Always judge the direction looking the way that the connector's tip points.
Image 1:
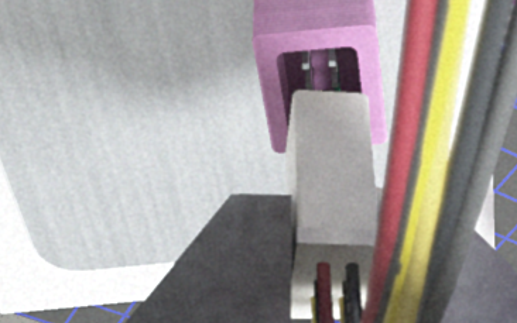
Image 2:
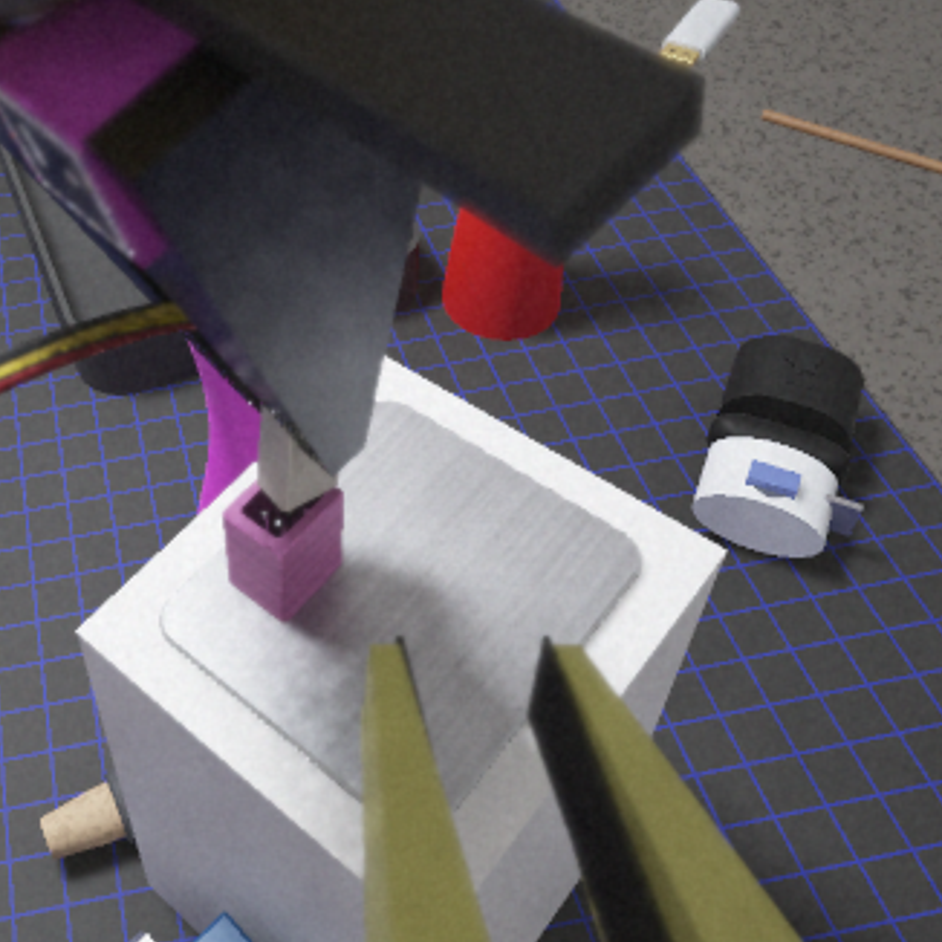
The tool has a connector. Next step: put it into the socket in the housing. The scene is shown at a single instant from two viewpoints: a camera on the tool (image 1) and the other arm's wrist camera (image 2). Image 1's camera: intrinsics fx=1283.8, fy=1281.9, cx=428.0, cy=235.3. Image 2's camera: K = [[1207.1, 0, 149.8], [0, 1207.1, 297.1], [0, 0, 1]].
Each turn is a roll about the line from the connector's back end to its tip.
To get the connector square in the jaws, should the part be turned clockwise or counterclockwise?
counterclockwise
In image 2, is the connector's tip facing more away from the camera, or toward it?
away
